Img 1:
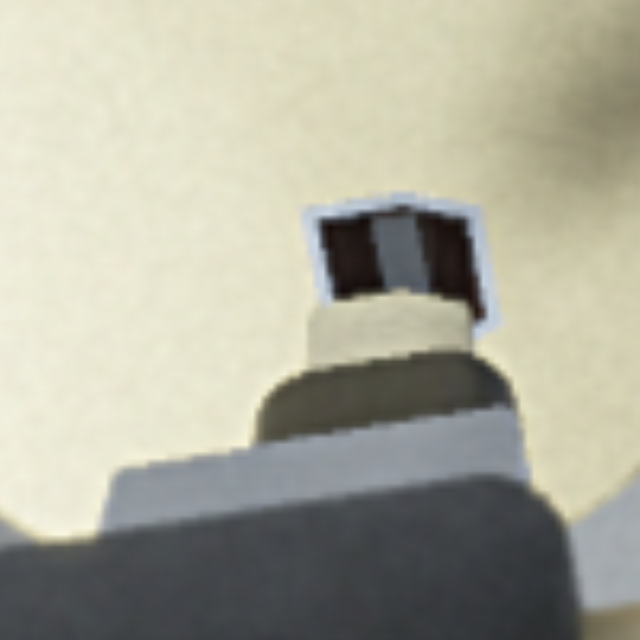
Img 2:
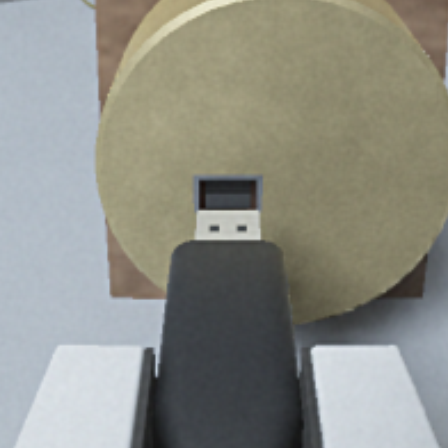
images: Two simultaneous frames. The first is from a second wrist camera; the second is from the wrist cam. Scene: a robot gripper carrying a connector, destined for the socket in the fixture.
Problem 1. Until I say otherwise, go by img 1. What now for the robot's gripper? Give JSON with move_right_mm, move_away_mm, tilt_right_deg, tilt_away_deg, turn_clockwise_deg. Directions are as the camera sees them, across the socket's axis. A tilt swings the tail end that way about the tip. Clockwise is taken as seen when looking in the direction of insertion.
{"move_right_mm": 0.1, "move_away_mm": 0.0, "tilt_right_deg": 0, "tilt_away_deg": 0, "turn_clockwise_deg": 0}
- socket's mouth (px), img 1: (404, 280)
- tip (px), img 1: (402, 366)
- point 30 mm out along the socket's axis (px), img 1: (403, 597)
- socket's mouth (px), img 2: (227, 203)
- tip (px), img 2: (228, 233)
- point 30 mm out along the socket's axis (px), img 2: (227, 316)
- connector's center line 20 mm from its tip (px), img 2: (227, 314)
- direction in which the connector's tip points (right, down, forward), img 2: [-0.01, -0.42, 0.91]
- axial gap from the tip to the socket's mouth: 9.6 mm
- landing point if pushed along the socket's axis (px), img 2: (228, 203)
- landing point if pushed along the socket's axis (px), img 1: (402, 280)
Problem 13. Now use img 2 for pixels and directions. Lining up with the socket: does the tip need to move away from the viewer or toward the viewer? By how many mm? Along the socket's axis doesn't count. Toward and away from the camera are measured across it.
away, 0.1 mm
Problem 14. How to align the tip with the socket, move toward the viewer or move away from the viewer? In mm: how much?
away, 0.1 mm
